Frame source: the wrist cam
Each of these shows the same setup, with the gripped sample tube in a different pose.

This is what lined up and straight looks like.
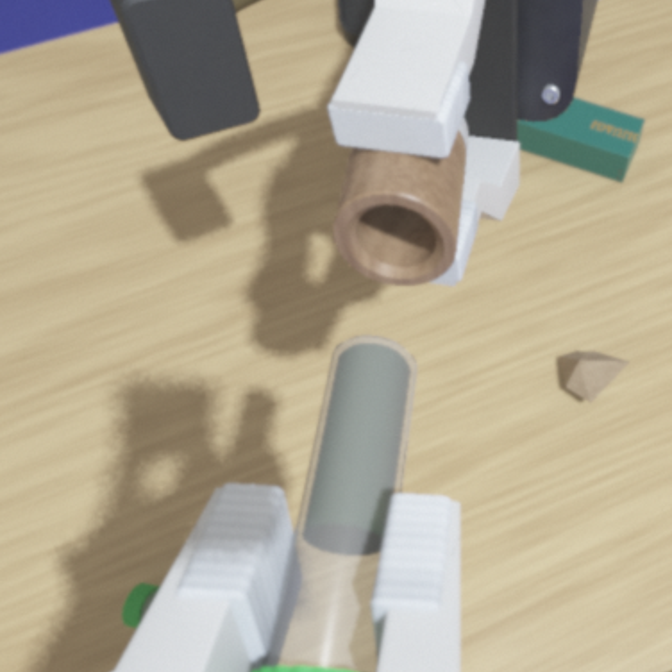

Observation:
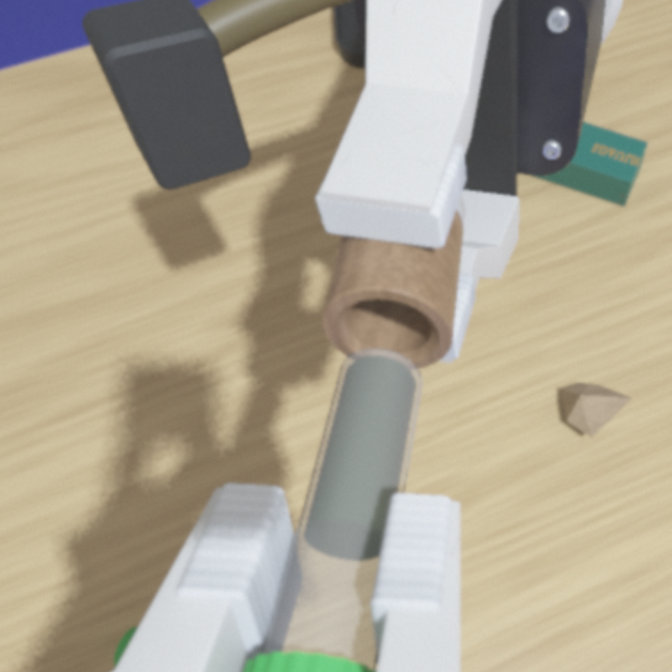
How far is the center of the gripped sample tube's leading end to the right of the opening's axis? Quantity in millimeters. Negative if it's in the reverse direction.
0.2

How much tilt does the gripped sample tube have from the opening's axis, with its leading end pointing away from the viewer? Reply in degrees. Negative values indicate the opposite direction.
7

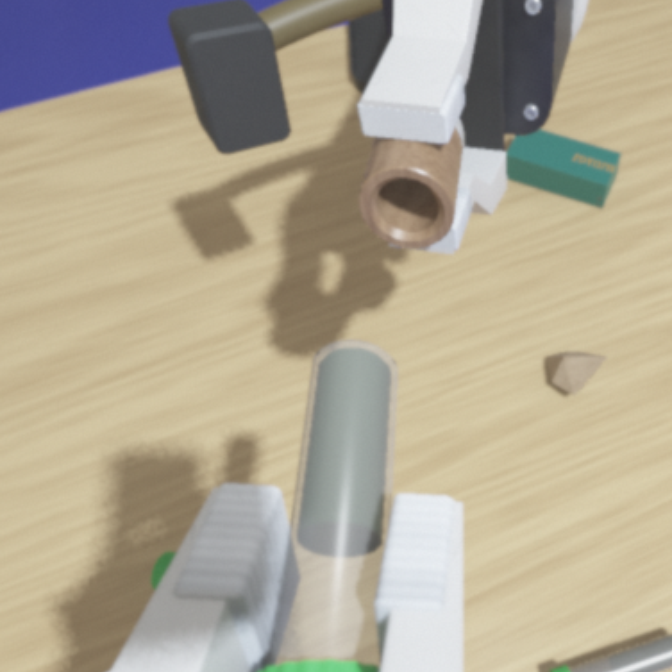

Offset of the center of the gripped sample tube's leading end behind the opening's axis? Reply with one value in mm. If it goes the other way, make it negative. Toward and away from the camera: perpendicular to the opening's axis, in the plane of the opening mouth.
-17.5

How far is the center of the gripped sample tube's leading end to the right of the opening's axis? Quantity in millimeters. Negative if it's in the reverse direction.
-4.3

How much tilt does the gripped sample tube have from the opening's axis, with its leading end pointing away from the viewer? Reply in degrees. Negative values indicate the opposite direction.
0
